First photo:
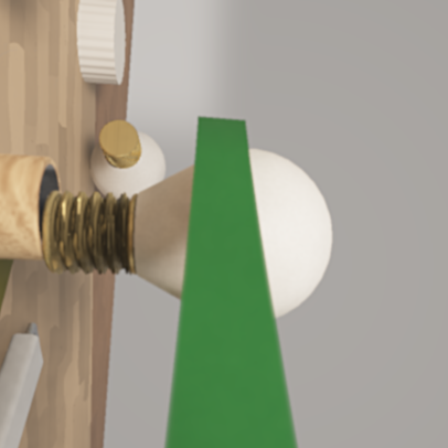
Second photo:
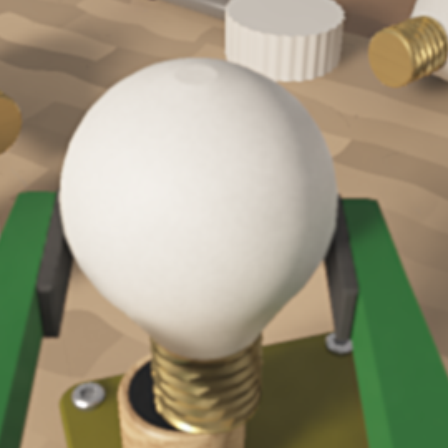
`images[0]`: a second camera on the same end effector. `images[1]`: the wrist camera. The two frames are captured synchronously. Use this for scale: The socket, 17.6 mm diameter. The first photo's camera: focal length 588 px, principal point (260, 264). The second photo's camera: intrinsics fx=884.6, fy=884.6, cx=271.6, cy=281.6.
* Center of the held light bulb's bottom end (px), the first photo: (52, 232)
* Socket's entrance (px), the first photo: (49, 209)
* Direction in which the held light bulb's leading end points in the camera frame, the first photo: [-1.00, -0.02, -0.09]
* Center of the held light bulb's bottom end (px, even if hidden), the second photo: (209, 396)
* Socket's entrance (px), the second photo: (182, 389)
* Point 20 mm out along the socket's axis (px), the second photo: (180, 295)
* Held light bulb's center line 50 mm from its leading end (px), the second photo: (197, 117)
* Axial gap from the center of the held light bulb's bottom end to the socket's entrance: 0.4 mm
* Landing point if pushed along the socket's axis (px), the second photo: (209, 398)
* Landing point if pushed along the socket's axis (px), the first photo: (50, 231)
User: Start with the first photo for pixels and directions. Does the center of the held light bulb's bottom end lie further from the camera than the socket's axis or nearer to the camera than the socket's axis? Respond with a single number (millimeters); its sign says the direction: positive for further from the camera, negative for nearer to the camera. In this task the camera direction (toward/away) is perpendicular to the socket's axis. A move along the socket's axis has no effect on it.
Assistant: 1.0
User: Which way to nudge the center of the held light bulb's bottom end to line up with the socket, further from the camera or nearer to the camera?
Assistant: Nearer
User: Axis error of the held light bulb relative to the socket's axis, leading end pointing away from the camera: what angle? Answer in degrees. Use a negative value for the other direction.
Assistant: 1.0
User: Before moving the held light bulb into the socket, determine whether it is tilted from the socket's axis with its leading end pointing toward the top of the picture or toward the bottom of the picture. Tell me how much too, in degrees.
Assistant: Down, 1.5°
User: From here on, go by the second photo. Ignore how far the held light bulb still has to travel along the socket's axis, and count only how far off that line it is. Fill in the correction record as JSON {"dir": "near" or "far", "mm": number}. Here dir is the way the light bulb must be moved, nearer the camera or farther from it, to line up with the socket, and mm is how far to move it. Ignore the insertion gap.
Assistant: {"dir": "far", "mm": 2.0}
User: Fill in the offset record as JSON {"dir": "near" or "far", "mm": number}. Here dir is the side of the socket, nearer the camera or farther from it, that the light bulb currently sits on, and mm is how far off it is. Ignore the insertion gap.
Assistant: {"dir": "near", "mm": 2.0}
